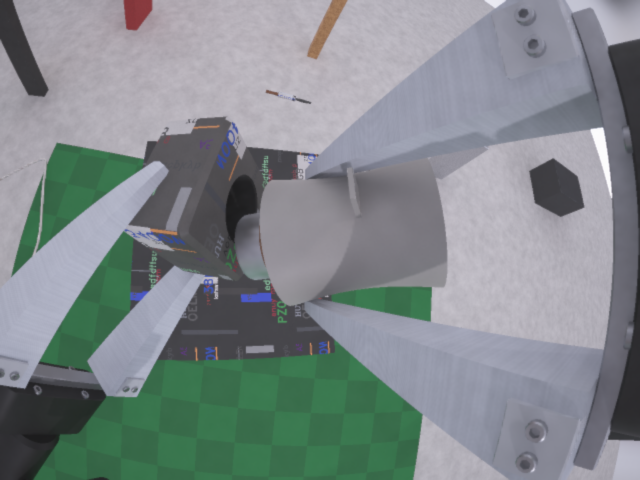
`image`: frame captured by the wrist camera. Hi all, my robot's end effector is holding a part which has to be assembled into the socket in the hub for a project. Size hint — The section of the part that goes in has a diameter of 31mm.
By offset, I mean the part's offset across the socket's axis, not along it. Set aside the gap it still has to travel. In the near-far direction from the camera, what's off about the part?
It's too far from the camera.

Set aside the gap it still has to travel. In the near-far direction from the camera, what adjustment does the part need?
Move it nearer the camera.

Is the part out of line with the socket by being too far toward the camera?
No

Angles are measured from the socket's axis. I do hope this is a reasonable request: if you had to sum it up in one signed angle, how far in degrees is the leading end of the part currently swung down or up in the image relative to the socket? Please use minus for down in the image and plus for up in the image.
-14°

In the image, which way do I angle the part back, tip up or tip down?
Tip up

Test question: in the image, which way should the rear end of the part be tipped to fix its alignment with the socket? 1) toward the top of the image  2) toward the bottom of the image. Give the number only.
2

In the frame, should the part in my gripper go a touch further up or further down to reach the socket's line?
up

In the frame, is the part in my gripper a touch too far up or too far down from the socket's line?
down
